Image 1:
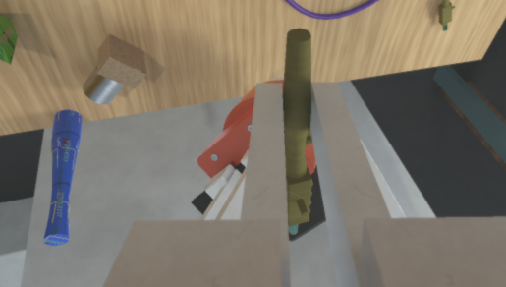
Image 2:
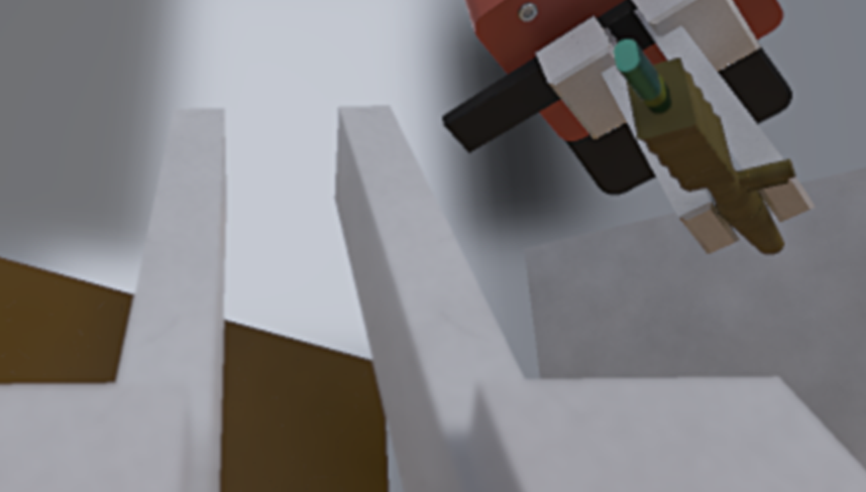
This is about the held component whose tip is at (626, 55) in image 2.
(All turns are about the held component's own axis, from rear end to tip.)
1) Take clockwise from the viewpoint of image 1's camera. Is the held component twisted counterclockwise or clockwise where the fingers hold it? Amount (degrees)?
counterclockwise, 16°
